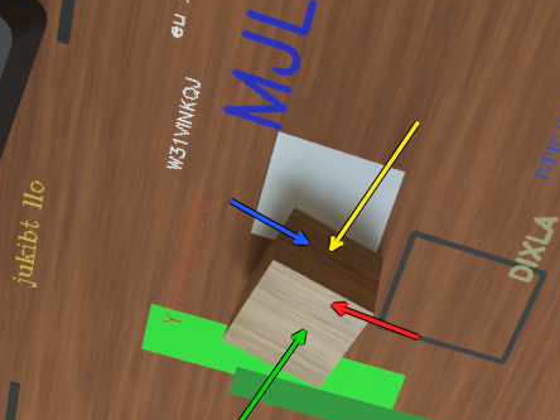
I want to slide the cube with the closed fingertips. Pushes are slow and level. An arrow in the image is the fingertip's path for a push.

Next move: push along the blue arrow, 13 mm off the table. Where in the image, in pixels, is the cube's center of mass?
[306, 296]

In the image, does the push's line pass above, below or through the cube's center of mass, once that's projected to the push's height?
Above it

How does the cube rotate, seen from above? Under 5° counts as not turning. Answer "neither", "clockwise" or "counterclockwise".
clockwise
